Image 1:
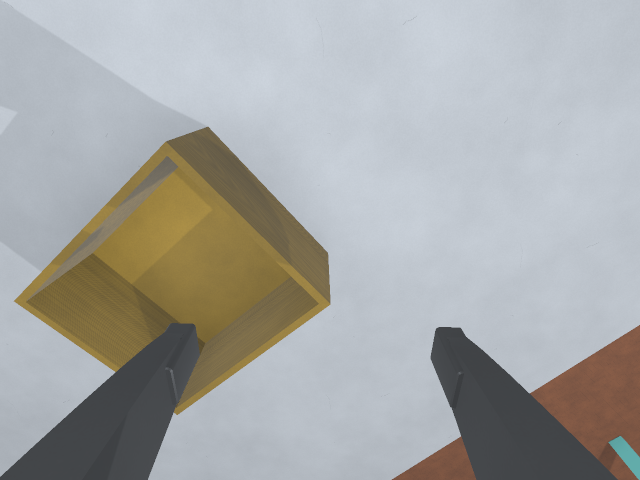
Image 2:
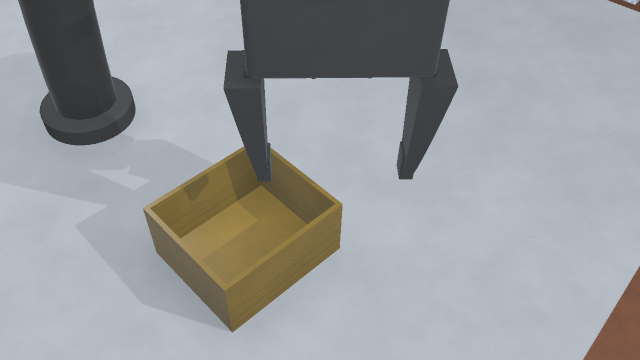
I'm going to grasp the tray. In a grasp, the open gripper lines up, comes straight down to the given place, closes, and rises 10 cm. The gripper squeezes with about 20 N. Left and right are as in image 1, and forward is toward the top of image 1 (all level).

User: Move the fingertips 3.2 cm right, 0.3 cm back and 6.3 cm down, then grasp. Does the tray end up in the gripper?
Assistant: Yes.
